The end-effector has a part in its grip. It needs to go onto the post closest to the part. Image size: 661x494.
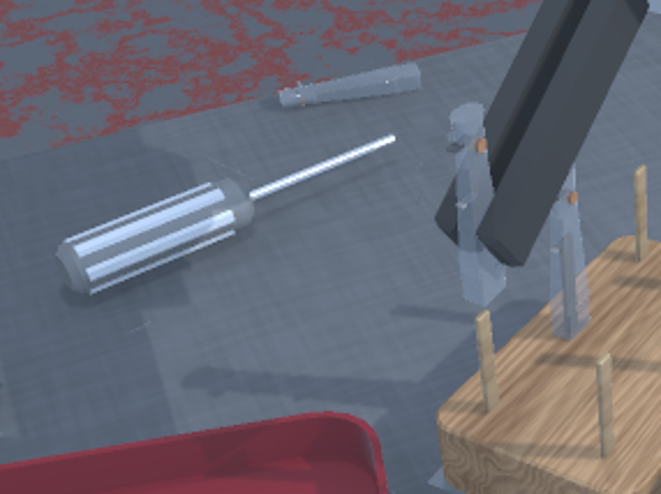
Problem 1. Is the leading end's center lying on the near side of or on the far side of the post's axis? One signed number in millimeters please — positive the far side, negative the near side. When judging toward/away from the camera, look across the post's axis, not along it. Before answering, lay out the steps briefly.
Leading end at [485, 293], post at [481, 313]
Gap along the axis ≈ 3.1 mm
Pushed straight on, it lands at [486, 302]
Its miss has a component of 11.1 px to the far side
Scale that way ≈ 2.16 px/mm
Offset = 11.1 / 2.16 = 5.1 mm
So: +5.1

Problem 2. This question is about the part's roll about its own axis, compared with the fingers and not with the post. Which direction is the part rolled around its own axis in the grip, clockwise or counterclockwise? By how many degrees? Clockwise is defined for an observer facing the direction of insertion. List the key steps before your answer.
Across its leading end, its midline runs from [474, 289] to [496, 297]
Square in the fingers, that would run from [474, 289] to [496, 297]
So it's rolled about 0°
So: 0°
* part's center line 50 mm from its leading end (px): [469, 140]
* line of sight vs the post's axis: 53°
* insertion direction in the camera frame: [0.00, 0.78, 0.63]
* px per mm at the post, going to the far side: 2.2
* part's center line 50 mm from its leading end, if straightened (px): [468, 138]
